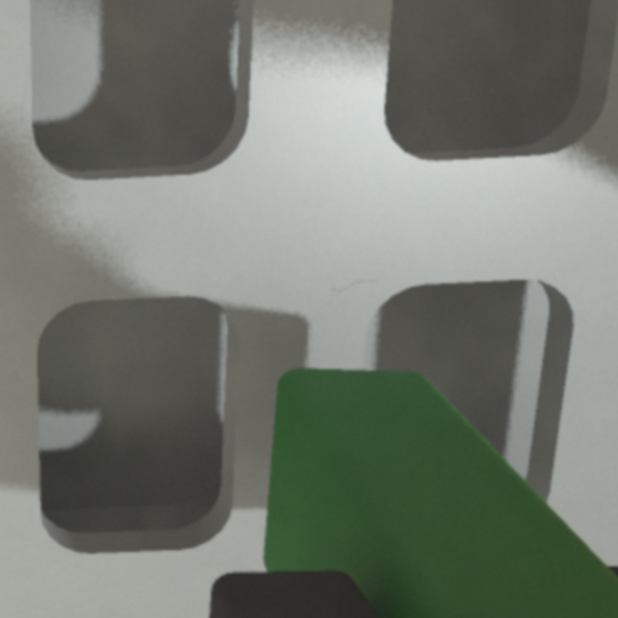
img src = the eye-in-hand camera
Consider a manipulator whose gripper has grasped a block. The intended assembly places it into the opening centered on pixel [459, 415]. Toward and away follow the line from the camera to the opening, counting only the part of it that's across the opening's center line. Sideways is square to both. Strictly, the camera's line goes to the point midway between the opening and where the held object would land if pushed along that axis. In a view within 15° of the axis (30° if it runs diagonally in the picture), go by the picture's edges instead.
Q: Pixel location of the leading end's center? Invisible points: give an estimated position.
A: (340, 472)

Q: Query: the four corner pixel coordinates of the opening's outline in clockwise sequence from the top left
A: (369, 286), (581, 276), (543, 536), (349, 543)

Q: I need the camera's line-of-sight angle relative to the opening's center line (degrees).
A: 42.8°

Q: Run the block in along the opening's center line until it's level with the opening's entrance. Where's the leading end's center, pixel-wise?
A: (299, 424)

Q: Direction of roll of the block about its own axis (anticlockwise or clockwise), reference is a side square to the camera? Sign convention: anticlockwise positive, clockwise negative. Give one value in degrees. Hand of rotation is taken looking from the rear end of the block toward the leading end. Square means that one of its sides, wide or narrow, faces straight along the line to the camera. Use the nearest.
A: -31.8

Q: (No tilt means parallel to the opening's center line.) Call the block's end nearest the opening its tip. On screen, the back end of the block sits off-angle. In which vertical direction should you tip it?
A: Up

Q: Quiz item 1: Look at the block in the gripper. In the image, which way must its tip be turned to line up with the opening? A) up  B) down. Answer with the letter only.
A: B

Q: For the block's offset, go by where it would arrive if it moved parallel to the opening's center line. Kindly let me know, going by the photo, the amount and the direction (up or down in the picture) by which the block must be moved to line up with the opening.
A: Up, 12 mm

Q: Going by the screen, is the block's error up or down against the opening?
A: The error is down on the screen.

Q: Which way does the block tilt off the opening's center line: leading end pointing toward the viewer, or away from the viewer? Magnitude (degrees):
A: away, 5.2°

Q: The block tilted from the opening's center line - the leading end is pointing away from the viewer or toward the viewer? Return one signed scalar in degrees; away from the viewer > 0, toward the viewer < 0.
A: 5.2

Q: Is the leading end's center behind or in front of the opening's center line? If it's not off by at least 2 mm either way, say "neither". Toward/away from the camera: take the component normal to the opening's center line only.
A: in front

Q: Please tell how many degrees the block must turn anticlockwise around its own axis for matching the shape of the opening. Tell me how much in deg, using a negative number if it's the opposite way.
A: 1.5
